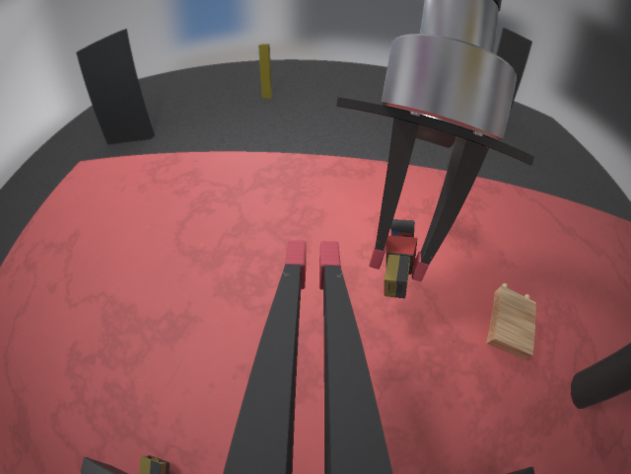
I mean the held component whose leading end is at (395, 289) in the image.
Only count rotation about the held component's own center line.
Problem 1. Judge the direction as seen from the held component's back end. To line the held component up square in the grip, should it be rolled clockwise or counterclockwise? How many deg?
15° counterclockwise
